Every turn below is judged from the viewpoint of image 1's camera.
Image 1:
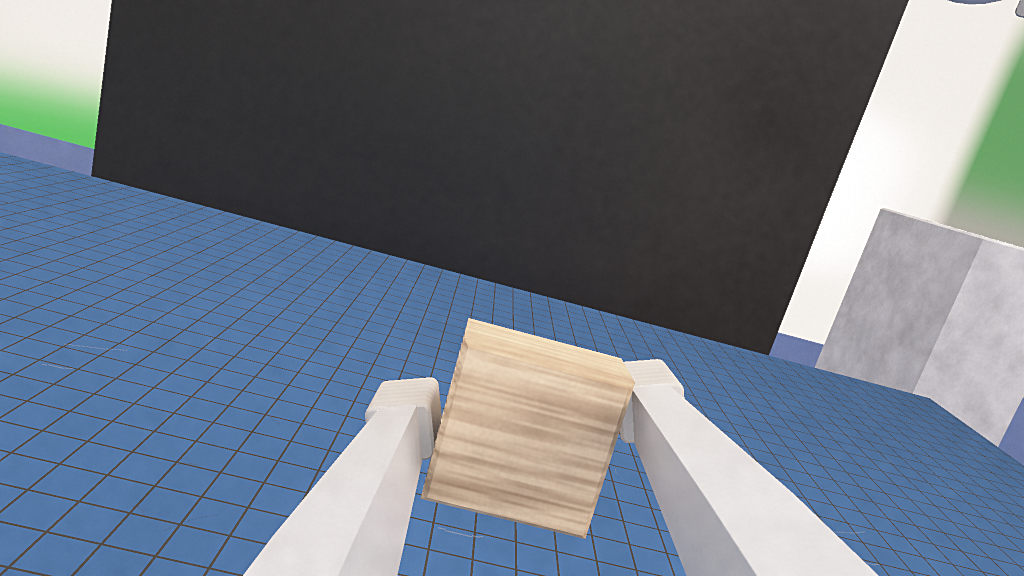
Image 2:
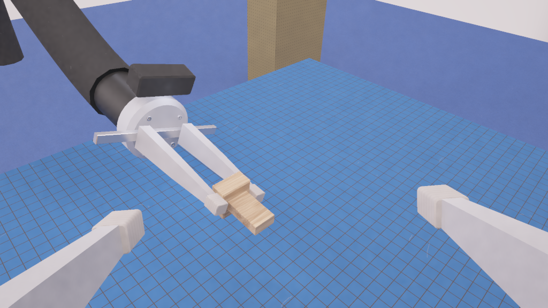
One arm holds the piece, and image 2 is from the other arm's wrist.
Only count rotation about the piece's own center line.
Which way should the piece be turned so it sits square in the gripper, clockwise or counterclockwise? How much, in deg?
Counterclockwise, 20°

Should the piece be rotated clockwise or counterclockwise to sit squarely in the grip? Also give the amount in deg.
Counterclockwise, 20°
